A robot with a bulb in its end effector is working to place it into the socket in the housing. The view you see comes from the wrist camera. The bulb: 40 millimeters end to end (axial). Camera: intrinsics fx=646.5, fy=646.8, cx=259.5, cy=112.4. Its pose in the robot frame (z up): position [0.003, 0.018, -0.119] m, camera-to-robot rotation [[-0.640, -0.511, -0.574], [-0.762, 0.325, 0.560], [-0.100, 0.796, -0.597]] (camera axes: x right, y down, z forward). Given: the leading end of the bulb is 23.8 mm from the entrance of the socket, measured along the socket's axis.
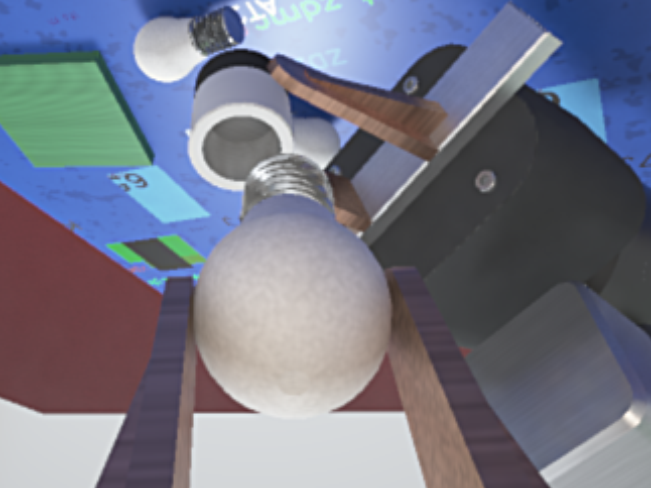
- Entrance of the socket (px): (241, 149)
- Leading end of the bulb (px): (287, 191)
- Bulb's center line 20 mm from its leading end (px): (289, 265)
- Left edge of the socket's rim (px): (202, 152)
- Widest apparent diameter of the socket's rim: 80 px
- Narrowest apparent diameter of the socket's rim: 66 px
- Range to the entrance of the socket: 12.6 cm
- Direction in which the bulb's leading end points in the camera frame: [0.02, -0.36, 0.93]
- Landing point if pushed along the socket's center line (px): (278, 112)
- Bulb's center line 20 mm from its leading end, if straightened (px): (297, 287)

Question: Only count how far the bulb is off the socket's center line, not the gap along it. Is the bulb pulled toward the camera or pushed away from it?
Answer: pulled

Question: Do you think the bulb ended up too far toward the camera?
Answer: Yes

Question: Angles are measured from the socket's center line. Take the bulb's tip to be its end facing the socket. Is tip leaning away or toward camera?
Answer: away

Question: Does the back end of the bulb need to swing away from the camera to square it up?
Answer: Yes

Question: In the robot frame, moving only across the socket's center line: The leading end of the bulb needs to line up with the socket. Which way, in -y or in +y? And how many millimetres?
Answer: 9.9 mm +y

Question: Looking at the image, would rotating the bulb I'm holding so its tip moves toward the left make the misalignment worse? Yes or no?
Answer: No

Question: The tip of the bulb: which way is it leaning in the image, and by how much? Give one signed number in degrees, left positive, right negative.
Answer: -3°

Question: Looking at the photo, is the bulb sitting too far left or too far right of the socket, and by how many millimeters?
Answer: Too far right, 7.4 mm

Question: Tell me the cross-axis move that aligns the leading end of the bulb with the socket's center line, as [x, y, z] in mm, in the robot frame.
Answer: [-1.5, 9.9, 4.0]

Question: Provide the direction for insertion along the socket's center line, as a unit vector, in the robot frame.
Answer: [-0.20, 0.34, -0.92]
